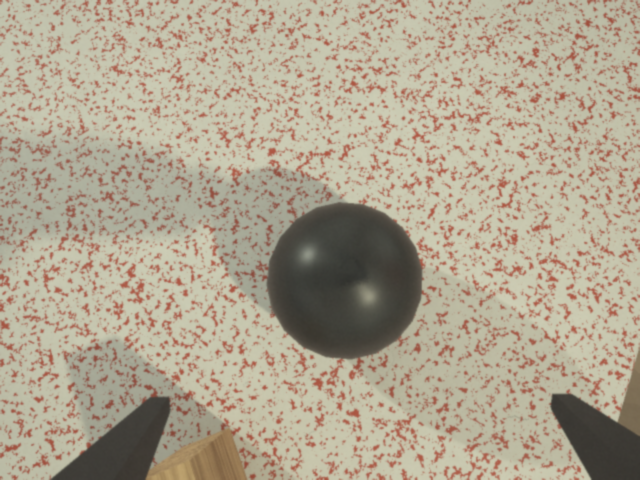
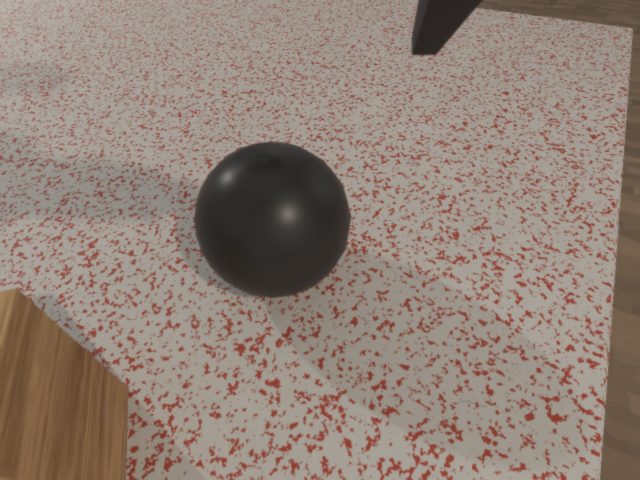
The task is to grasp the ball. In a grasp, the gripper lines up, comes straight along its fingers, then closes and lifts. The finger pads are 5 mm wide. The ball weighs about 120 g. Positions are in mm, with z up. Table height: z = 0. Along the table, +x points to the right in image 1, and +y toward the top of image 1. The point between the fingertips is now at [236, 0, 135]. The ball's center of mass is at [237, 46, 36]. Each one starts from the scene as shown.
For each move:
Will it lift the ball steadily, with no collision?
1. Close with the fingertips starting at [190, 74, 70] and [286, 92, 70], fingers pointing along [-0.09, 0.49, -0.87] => No.
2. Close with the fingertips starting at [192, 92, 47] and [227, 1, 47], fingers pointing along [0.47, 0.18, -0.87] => No.
